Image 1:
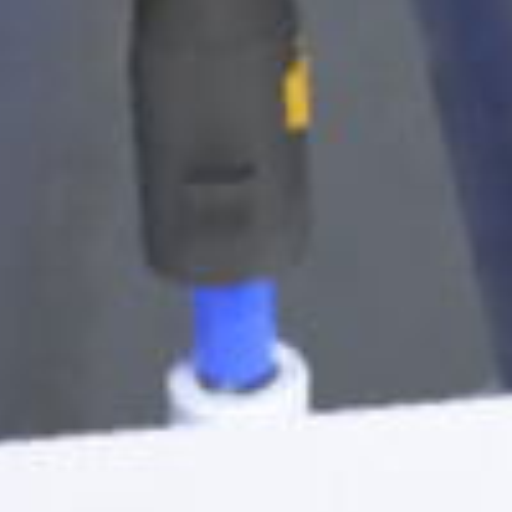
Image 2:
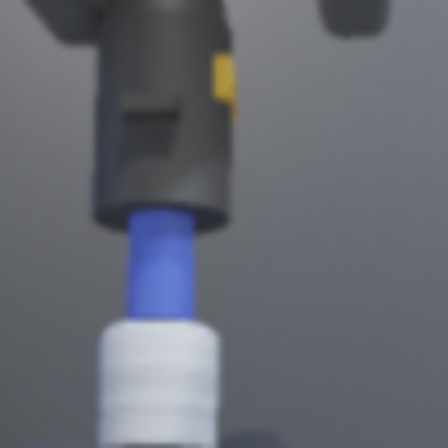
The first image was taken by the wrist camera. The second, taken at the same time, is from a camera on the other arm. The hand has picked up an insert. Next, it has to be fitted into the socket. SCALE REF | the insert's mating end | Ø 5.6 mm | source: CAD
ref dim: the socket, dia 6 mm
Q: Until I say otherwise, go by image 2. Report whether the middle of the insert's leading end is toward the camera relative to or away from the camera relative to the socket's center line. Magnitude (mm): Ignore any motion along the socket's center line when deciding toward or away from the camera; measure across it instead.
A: 0 mm

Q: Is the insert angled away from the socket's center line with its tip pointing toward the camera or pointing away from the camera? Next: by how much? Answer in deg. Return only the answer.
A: 0.0°
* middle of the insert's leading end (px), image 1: (236, 363)
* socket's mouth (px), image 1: (237, 371)
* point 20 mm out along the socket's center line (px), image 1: (219, 114)
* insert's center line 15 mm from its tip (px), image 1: (222, 171)
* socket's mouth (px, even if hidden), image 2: (159, 332)
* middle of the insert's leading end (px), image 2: (159, 324)
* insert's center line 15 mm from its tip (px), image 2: (162, 159)
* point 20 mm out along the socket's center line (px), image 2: (164, 114)
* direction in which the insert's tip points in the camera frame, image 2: [0.00, 0.97, -0.26]
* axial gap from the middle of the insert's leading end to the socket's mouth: 1 mm
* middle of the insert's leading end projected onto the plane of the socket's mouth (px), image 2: (159, 332)
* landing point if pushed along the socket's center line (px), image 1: (237, 372)
